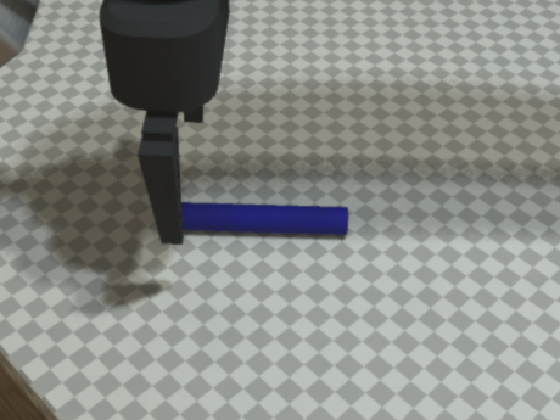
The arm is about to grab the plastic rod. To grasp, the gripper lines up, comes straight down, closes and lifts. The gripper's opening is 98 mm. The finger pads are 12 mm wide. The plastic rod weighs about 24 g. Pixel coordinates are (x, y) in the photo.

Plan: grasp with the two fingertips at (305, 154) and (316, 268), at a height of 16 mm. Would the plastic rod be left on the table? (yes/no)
yes
